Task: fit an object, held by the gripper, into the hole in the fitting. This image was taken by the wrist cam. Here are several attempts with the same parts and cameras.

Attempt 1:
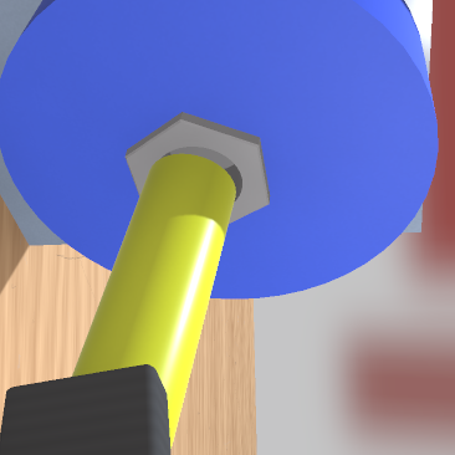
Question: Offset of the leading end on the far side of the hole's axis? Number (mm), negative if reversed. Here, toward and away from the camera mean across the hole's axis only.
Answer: -2.1
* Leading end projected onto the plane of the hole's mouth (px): x=193, y=173

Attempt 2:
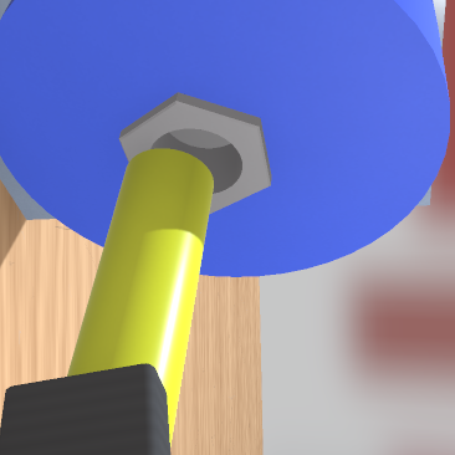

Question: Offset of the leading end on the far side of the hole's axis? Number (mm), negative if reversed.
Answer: 4.4
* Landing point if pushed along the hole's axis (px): x=170, y=173

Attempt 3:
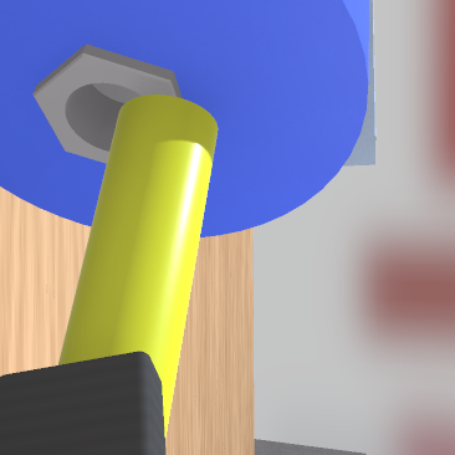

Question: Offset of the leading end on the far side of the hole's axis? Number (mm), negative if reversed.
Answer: -6.4
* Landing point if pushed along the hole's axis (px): x=170, y=114

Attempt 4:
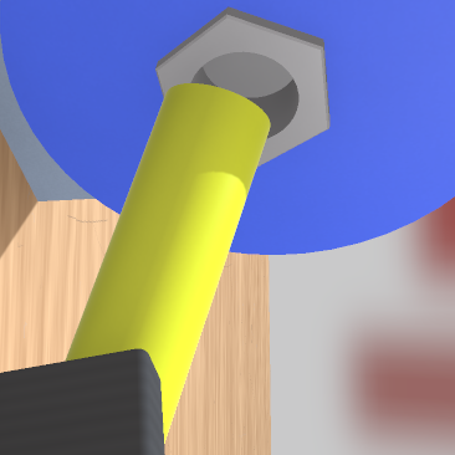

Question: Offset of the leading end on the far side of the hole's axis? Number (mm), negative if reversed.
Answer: -0.8
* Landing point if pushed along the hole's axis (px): x=221, y=92

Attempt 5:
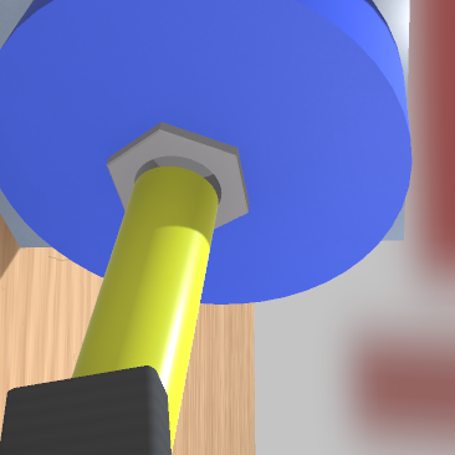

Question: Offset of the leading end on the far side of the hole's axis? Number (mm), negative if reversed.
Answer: 0.0
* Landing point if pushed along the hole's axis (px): x=177, y=189

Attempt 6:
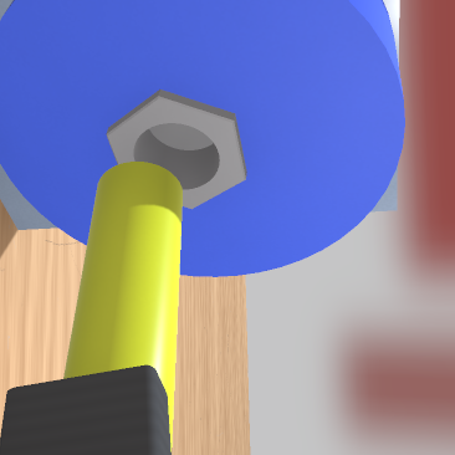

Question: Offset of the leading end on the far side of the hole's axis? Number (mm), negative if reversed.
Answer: 3.7
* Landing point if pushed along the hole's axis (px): x=148, y=163

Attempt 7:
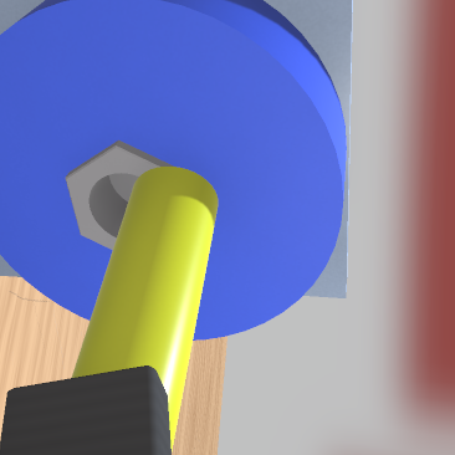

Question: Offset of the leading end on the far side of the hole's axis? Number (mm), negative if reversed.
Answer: -11.1
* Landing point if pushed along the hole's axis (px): x=178, y=191

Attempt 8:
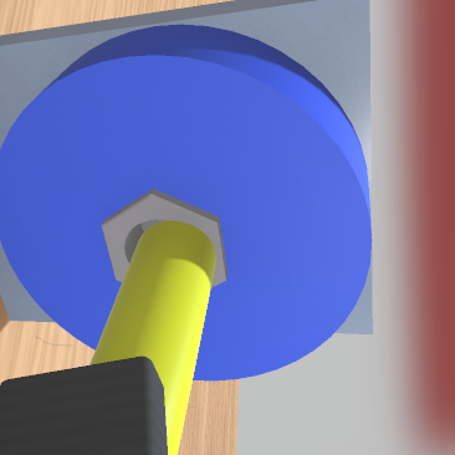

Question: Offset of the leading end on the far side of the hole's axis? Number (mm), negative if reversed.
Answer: -3.6
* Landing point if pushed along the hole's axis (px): x=178, y=247
